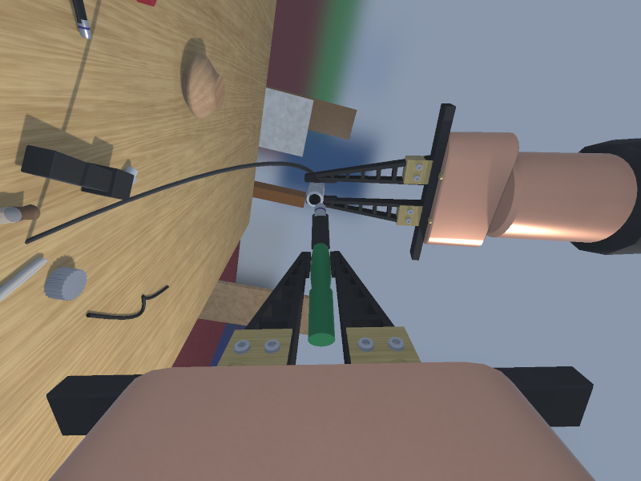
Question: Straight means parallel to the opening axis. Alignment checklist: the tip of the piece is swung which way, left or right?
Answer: left
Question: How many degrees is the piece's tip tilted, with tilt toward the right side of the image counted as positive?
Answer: -5°
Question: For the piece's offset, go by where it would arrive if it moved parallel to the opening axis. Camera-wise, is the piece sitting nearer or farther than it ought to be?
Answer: farther
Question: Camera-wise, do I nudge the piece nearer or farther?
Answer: nearer
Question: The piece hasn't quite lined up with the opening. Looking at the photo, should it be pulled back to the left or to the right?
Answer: It should be pulled back to the left.
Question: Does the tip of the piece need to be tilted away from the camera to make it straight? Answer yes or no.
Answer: yes
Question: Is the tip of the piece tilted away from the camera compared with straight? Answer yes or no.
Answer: no
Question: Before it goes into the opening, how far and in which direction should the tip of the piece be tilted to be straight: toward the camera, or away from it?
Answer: 7° away from the camera
